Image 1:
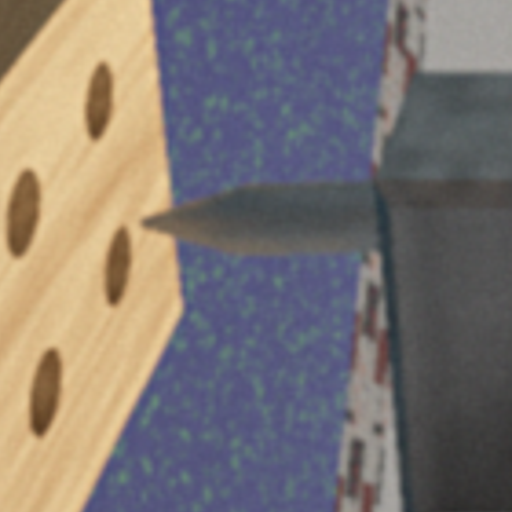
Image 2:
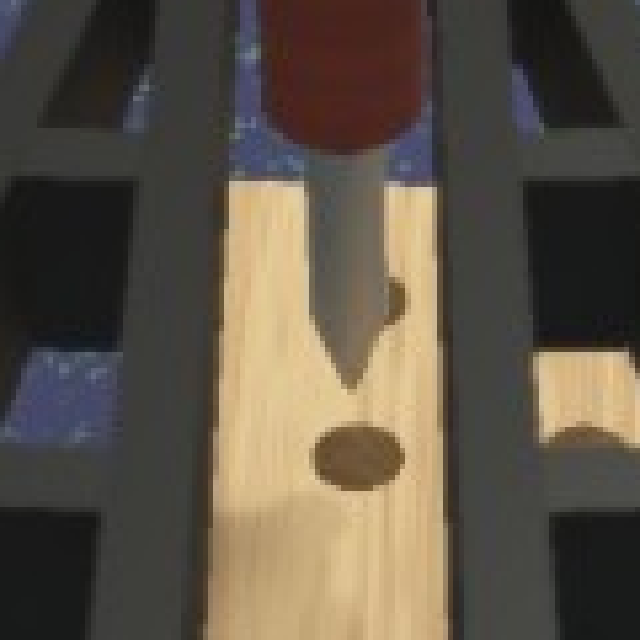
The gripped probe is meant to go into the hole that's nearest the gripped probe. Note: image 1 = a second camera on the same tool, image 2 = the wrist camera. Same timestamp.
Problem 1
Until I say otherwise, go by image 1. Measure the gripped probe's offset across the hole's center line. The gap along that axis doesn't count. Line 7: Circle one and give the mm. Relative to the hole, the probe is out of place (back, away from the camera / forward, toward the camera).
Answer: Forward, toward the camera, 1.8 mm
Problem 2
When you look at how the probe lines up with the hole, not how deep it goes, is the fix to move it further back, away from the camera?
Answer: Yes
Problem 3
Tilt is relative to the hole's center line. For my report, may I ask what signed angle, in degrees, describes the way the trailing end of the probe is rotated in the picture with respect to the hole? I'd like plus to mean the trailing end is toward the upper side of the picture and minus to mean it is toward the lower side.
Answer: +2°
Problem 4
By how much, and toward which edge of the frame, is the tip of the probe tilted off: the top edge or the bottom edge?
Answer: 2° toward the bottom edge
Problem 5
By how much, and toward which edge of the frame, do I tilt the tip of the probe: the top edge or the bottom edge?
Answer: 2° toward the top edge
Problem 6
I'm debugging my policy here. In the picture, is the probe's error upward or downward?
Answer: Downward
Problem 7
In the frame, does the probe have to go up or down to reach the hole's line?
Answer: It has to go up in the frame.
